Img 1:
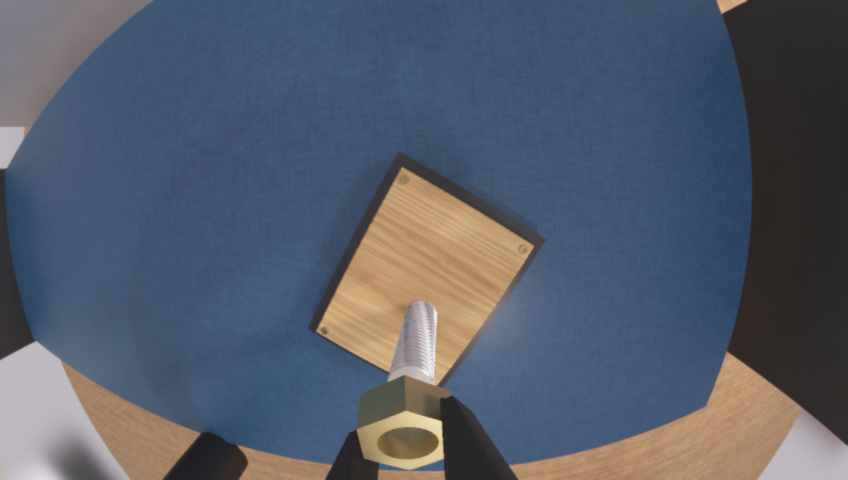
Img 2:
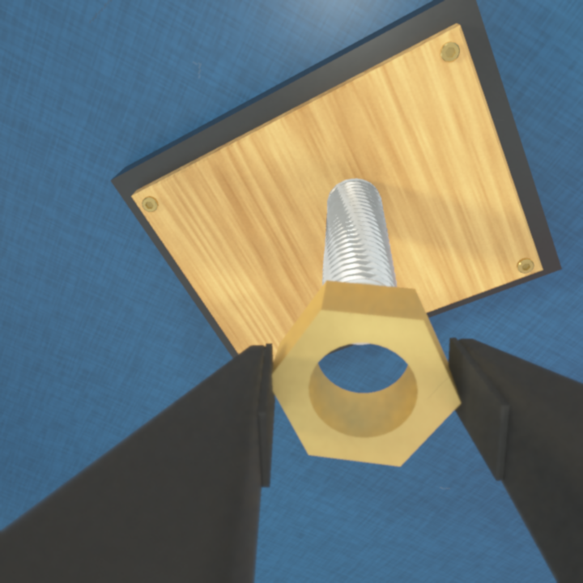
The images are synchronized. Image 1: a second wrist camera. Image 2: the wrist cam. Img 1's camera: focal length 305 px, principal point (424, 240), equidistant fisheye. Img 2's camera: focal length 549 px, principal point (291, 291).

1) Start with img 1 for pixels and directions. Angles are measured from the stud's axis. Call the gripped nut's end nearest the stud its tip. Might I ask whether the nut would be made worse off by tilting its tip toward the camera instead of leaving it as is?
Yes

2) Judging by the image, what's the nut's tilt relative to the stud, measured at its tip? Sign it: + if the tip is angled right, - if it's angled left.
-8.3°

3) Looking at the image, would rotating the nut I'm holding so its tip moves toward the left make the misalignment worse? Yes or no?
Yes
